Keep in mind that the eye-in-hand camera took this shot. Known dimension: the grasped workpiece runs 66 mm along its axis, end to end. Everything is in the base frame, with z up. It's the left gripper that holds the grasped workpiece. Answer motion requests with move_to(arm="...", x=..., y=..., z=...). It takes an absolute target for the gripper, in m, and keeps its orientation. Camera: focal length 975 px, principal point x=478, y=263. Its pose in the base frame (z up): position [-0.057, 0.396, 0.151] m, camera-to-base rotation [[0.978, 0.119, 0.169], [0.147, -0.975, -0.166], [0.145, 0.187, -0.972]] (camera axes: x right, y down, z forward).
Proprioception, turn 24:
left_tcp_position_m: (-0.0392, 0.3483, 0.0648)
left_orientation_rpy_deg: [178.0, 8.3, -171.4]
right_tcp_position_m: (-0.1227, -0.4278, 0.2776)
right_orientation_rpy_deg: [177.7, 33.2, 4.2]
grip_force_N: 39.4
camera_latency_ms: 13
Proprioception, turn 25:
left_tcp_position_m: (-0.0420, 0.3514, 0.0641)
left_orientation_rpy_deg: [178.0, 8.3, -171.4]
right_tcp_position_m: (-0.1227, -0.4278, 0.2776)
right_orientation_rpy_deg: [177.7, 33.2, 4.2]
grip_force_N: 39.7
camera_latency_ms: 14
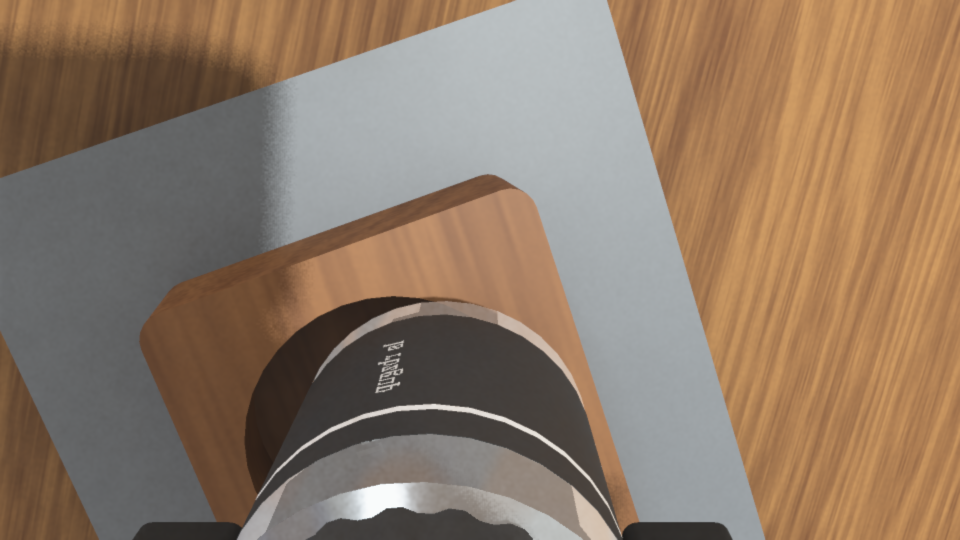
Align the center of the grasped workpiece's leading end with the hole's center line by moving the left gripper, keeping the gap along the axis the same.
move_to(arm="left", x=-0.0483, y=0.3493, z=0.0641)
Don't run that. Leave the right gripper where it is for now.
move_to(arm="right", x=-0.1227, y=-0.4278, z=0.2776)
